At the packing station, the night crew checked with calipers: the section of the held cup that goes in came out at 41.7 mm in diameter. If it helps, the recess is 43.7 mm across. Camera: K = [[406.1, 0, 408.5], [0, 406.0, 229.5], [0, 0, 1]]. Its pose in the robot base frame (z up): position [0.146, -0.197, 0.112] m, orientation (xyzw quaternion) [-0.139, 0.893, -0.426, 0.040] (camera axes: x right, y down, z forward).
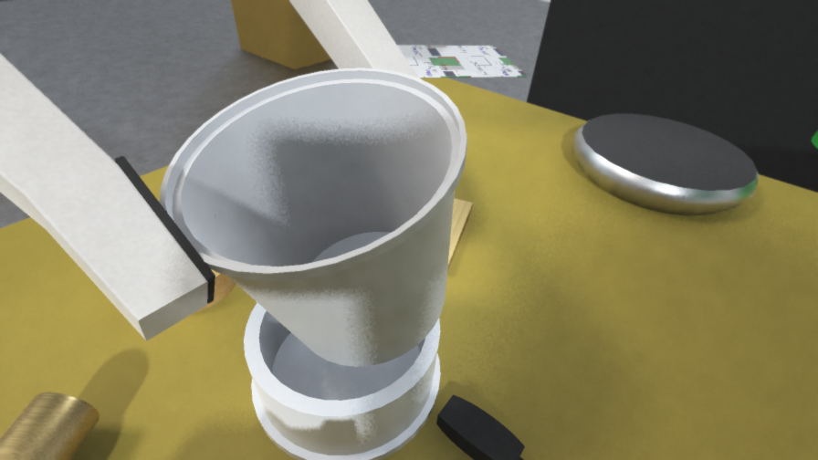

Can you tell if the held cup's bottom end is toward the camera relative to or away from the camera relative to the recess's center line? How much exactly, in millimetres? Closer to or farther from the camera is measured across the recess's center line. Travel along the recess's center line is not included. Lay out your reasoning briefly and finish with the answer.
Leading end at [368, 290], recess at [344, 322]
Gap along the axis ≈ 6.2 mm
Pushed straight in, it lands at [368, 305]
Its miss has a component of 14.4 px away from the camera
Scale that way ≈ 2.9 px/mm
Offset = 14.4 / 2.9 = 5.0 mm
So: 5.0 mm away
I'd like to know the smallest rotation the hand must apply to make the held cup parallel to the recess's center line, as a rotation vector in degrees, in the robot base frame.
[13, -7, 0]
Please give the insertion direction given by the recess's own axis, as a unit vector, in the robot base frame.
[0.00, 0.00, -1.00]
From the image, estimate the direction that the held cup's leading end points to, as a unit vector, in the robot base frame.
[-0.12, -0.22, -0.97]
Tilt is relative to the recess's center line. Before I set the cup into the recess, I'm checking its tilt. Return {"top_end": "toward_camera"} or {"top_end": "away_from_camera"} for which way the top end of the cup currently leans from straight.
{"top_end": "toward_camera"}
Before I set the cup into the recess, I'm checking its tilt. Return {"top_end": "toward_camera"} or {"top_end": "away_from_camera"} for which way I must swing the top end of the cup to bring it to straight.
{"top_end": "away_from_camera"}
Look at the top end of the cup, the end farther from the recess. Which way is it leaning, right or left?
Left
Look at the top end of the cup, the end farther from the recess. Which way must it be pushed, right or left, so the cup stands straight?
Right
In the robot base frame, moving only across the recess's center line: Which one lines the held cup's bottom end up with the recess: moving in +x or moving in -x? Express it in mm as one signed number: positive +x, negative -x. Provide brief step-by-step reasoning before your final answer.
Move right ≈ -6.6 mm, along [-0.91, -0.41, 0.00]
Move away from the camera ≈ -5.0 mm, along [0.41, -0.91, 0.00]
x: -6.6 × -0.91 + -5.0 × 0.41 = 4.0 mm
So: 4.0
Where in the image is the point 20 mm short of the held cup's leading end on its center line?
[350, 245]
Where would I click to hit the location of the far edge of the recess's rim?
[343, 264]
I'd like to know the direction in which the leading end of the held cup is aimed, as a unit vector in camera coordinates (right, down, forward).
[0.13, 0.64, 0.76]
